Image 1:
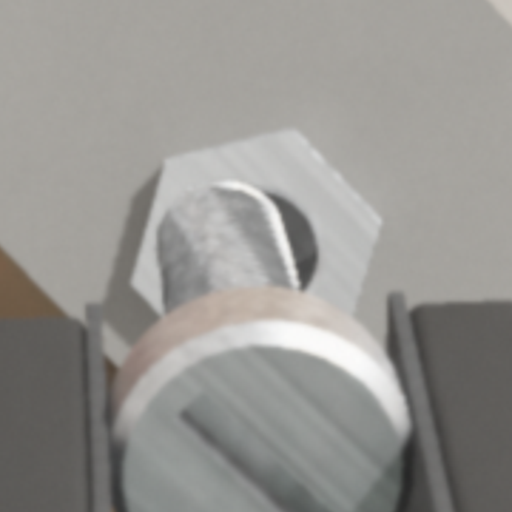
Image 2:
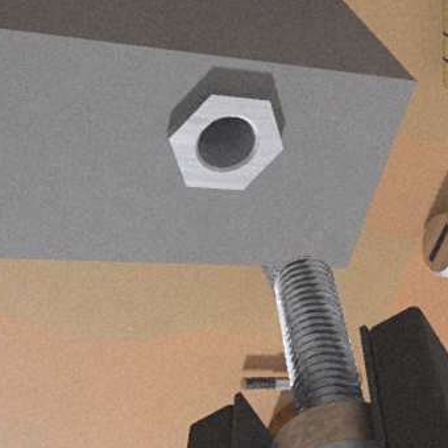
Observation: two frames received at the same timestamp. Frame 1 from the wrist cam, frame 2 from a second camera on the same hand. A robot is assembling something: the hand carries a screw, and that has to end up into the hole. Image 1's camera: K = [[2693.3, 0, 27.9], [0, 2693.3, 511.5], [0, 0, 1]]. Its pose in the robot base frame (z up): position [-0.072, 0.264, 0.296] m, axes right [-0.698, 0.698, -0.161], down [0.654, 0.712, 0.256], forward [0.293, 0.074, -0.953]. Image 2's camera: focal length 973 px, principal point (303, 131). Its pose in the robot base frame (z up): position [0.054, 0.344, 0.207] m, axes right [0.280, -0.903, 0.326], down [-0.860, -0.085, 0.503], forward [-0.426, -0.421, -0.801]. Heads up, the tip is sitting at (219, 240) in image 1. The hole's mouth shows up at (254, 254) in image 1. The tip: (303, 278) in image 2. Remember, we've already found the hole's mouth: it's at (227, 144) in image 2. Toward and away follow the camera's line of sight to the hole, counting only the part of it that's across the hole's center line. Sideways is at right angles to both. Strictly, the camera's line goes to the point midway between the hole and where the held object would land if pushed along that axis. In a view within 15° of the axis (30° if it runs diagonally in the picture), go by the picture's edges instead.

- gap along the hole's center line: 34 mm
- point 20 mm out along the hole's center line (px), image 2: (258, 204)

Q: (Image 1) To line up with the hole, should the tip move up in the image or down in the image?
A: down

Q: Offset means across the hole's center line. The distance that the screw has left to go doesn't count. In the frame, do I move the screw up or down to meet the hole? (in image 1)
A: down

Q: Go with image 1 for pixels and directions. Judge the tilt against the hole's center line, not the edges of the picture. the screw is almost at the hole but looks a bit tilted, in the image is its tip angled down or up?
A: its tip is angled up.
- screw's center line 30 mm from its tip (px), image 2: (331, 410)
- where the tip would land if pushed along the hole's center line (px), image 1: (255, 178)
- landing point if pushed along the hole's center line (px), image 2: (245, 167)

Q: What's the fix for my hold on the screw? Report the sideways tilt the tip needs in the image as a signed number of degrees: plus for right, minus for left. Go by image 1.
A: 9°

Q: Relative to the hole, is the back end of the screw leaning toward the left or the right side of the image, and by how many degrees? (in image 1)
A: Toward the right side, 9 degrees
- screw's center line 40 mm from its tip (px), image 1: (256, 439)

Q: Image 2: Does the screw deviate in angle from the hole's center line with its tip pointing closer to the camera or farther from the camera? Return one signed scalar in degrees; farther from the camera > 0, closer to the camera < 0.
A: +8
